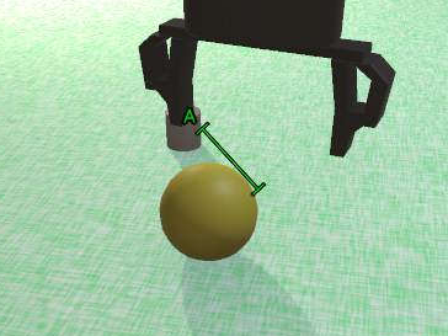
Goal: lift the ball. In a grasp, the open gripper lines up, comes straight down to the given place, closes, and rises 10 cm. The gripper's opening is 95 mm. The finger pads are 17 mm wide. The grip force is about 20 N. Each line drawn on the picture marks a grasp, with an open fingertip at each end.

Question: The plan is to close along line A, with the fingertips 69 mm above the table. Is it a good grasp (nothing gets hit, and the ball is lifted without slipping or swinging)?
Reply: No
